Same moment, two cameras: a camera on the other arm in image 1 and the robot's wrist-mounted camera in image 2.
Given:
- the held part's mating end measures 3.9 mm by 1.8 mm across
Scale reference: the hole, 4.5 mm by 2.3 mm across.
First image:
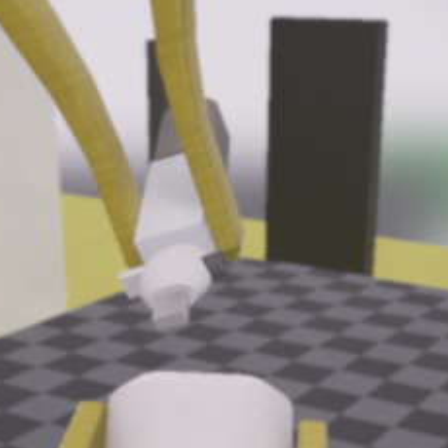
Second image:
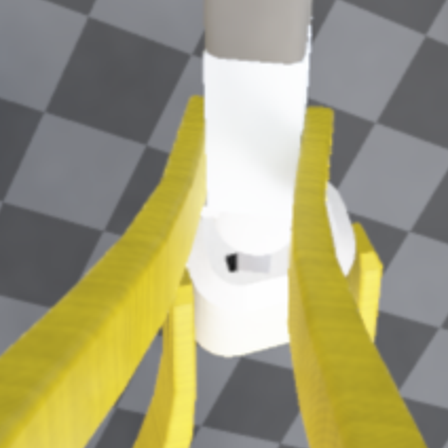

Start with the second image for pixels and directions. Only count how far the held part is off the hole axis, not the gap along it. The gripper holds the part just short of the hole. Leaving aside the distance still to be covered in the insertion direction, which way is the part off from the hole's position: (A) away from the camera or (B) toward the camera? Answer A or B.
B

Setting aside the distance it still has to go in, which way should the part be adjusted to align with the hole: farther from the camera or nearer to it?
Farther
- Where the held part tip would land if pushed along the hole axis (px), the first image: [167, 373]
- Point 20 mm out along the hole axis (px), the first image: [173, 253]

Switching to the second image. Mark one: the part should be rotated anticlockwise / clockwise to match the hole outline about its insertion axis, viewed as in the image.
anticlockwise

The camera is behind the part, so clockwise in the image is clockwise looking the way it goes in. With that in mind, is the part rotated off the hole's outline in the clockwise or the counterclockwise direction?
It's rotated off in the clockwise direction.

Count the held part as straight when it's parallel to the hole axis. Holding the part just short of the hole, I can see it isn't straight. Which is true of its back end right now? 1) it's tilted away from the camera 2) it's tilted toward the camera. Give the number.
1

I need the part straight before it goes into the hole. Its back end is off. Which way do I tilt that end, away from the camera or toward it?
Toward the camera.
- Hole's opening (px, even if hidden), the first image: [166, 386]
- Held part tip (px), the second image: [254, 266]
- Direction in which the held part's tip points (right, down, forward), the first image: [-0.02, 0.64, -0.77]
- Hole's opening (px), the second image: [243, 260]
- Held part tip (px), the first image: [169, 321]
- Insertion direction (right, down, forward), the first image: [0.00, 0.87, -0.49]
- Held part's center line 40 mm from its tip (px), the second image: [259, 7]
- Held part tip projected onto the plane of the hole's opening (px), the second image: [250, 282]

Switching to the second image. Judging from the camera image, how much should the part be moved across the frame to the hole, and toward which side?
1 mm toward the left

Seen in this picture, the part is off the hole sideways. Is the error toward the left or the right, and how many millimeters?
Toward the right, 1 mm
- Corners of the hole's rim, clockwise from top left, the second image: [223, 255], [258, 247], [263, 264], [228, 273]

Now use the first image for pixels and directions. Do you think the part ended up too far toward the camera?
Yes

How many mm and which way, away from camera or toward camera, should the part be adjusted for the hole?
3 mm away from the camera.
